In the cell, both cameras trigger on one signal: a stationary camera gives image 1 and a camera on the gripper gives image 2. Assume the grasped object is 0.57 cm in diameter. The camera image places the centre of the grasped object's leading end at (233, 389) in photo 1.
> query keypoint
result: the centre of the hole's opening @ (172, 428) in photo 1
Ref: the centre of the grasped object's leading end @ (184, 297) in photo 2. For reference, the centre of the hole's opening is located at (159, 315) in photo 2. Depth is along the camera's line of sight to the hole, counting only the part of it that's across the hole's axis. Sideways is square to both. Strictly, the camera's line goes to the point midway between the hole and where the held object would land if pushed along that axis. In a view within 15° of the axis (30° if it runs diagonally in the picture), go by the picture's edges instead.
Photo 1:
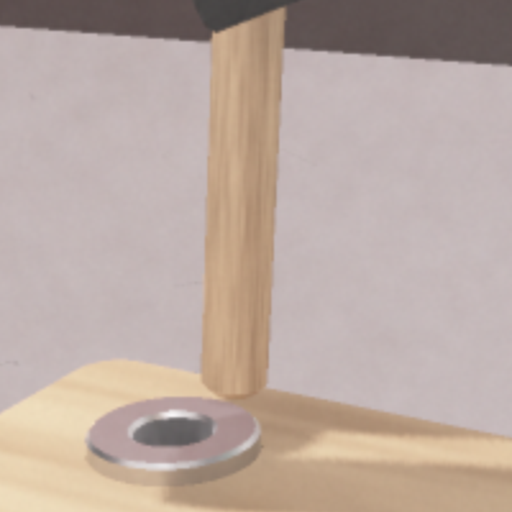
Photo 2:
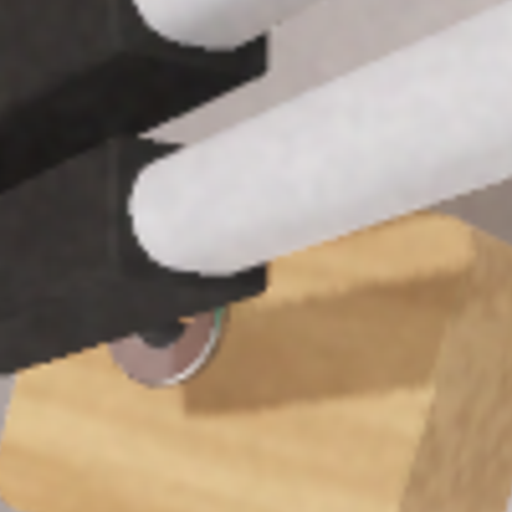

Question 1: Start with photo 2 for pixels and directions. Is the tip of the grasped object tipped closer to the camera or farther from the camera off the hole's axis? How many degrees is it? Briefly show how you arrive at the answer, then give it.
Tip at (184, 297)
10 mm back along its center line: (138, 281)
If it were straight, that would be at (130, 280)
The difference has a component of 7.9 px closer to the camera
At about 8.02 px/mm, that's 7.9 / 8.02 = 1.0 mm
Its tail end leans asin(1.0 / 10) = 6° that way, so its tip points farther from the camera
Answer: 6° farther
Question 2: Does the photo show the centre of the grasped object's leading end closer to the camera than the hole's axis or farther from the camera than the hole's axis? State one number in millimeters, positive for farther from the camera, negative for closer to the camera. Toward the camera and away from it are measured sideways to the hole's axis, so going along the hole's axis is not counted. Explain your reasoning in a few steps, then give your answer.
Photo 2: tip at (184, 297), hole at (159, 315)
Photo 1: tip at (233, 389), hole at (172, 428)
Let g be the gap along the axis, d the offset away from photo 2's camera, and s the offset downward in photo 2
s ≈ -2.5 mm
In photo 2 it looks -1.9 mm out along the axis: 0.58 g + 0.82 d + 0.01 s = -1.9
In photo 1 it looks 3.0 mm out along the axis: 0.92 g + 0.25 d - 0.31 s = 3.0
Solving: g = 3.8 mm, d = -4.9 mm
Answer: -4.9
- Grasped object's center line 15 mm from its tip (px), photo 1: (240, 224)
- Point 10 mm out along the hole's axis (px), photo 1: (164, 320)
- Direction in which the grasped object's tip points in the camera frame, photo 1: [-0.06, 0.86, 0.50]
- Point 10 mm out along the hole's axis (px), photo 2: (106, 299)
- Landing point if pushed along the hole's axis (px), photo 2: (203, 303)
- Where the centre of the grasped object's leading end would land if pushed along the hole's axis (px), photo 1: (236, 430)
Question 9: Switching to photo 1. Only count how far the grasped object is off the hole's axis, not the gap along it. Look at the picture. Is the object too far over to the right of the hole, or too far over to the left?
right
